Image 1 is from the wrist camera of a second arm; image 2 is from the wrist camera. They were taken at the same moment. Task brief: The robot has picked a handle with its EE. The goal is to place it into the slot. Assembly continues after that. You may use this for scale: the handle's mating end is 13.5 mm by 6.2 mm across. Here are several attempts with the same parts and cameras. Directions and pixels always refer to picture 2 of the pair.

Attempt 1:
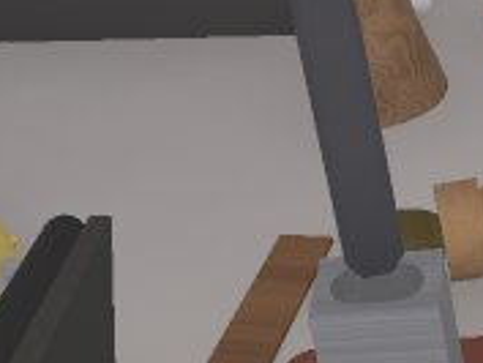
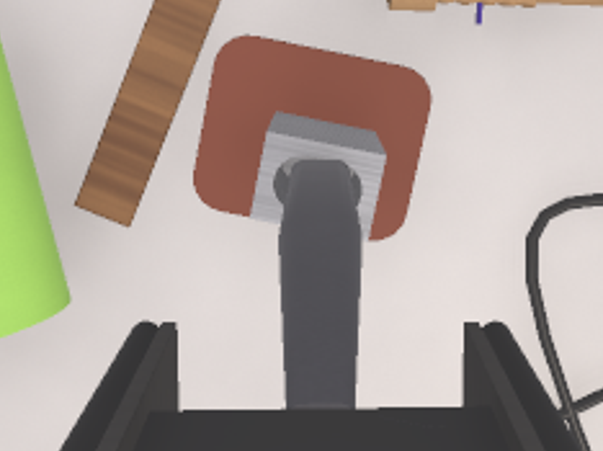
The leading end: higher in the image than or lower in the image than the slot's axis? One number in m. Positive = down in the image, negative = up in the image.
-0.0041
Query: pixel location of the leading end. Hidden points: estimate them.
(320, 169)
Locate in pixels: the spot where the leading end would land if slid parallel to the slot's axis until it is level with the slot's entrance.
(320, 169)

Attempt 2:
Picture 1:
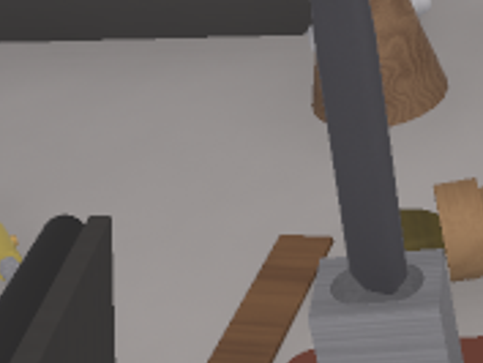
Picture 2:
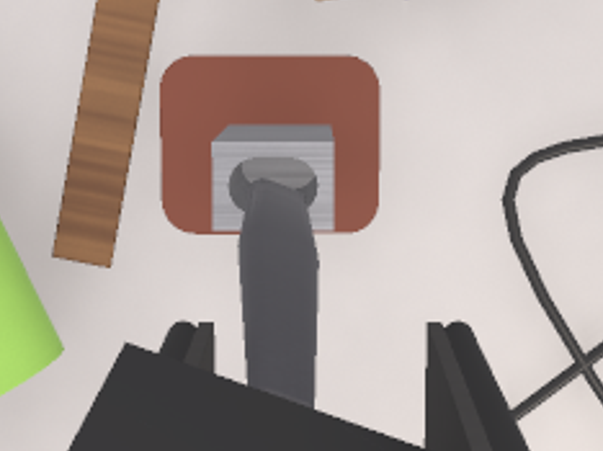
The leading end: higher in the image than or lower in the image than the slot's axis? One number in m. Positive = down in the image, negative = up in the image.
0.0020
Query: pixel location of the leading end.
(277, 194)
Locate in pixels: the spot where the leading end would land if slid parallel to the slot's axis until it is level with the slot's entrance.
(277, 194)

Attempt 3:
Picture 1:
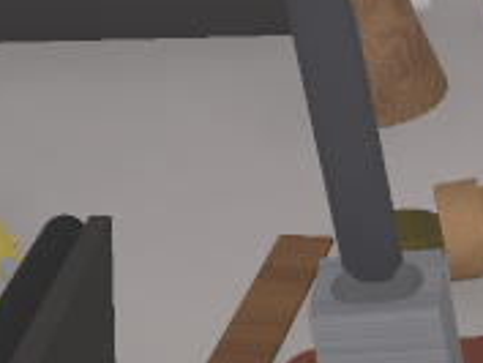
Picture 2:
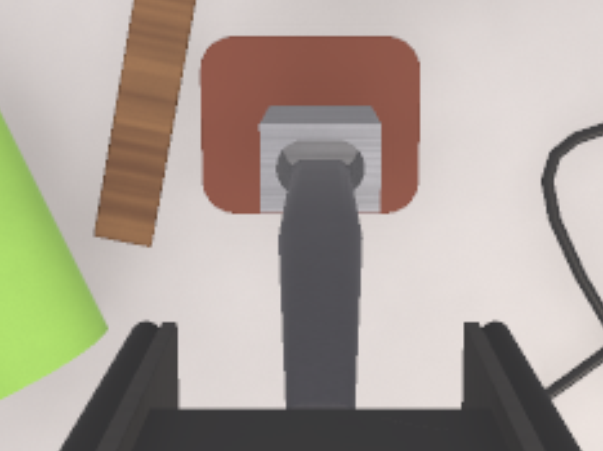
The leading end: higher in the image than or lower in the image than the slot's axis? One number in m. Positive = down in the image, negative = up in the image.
0.0000
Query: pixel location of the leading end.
(320, 169)
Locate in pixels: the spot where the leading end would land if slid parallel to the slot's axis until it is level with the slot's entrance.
(320, 168)
